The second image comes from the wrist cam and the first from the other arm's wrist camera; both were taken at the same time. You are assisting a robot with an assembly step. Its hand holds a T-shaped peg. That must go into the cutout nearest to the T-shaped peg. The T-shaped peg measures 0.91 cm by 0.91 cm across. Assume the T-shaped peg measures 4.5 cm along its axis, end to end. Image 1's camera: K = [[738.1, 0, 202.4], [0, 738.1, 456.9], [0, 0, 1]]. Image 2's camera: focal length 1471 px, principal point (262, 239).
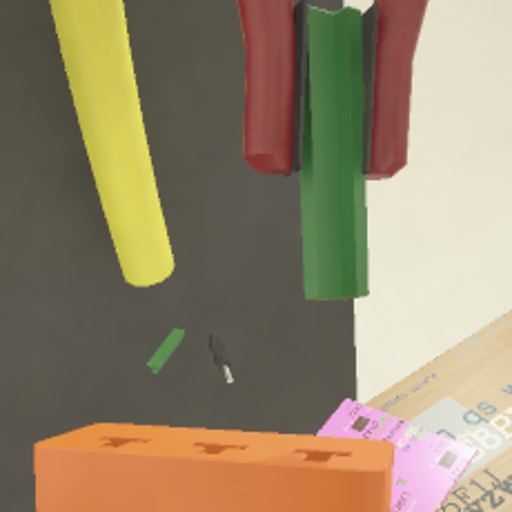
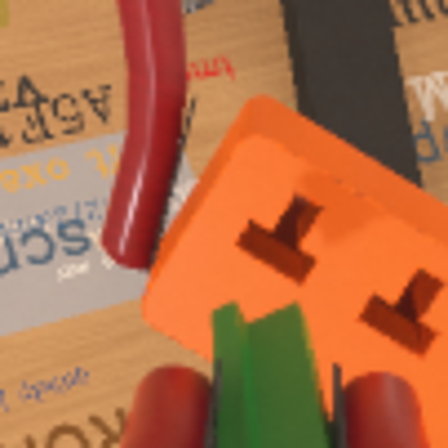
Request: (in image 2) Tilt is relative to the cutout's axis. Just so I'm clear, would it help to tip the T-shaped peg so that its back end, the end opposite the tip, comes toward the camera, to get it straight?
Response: Yes

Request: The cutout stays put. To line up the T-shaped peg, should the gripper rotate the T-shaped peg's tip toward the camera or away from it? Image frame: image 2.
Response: Rotate the tip 2° away from the camera.

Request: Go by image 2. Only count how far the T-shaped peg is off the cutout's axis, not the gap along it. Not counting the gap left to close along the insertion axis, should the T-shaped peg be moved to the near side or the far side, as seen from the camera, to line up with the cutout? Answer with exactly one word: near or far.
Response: near

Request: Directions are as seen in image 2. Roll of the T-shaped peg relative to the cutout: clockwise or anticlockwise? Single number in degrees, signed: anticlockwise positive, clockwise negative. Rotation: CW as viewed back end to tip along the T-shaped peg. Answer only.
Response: -34

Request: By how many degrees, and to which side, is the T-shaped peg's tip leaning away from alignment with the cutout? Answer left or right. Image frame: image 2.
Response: 4 degrees, left

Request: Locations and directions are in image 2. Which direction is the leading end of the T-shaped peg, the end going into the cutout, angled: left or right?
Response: left
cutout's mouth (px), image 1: (318, 455)
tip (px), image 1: (330, 299)
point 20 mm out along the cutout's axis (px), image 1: (323, 336)
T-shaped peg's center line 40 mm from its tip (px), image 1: (321, 45)
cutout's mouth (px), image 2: (289, 233)
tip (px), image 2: (265, 327)
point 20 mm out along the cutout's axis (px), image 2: (288, 278)
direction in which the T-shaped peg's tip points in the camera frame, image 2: [-0.05, -0.30, 0.95]
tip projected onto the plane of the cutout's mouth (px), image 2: (269, 262)
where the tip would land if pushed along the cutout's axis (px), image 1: (323, 450)

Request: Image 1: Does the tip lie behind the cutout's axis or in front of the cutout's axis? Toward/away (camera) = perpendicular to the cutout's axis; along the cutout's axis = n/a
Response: behind

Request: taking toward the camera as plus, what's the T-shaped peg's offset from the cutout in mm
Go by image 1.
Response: -4.5 mm
